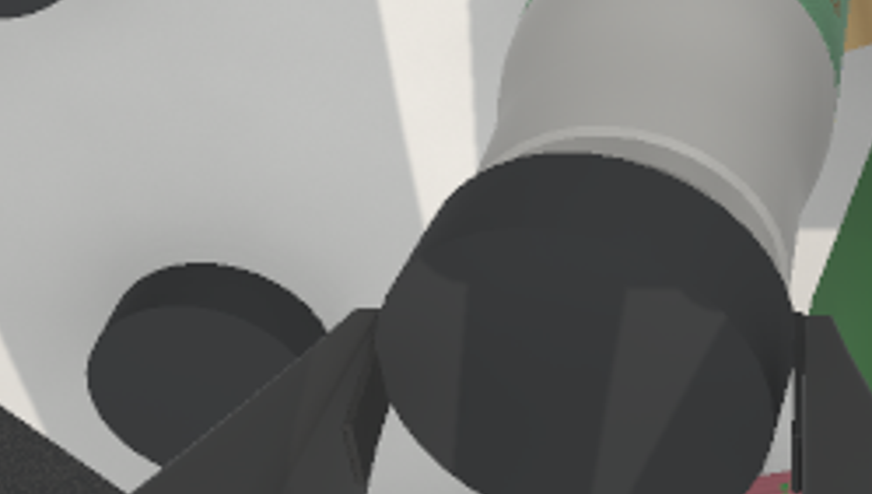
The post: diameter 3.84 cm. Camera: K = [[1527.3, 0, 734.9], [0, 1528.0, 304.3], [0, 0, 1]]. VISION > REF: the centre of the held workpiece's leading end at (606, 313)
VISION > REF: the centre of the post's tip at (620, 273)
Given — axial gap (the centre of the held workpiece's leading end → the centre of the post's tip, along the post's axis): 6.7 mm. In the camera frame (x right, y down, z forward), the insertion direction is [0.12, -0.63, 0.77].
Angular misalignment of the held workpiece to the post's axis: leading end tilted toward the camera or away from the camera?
toward

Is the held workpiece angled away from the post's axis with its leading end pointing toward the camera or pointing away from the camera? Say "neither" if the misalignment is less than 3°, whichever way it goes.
neither

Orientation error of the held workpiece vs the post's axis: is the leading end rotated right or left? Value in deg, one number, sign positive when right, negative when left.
+5

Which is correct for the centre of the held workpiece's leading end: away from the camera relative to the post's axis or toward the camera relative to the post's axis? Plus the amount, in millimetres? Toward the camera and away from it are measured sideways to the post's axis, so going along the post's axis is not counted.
away, 0.4 mm
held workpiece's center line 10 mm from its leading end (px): (580, 373)
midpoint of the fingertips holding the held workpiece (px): (595, 337)
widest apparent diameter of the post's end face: 326 px
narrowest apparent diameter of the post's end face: 250 px
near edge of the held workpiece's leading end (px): (648, 164)
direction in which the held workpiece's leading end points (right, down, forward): [0.21, -0.63, 0.75]
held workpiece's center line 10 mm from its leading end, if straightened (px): (589, 373)
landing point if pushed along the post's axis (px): (617, 275)
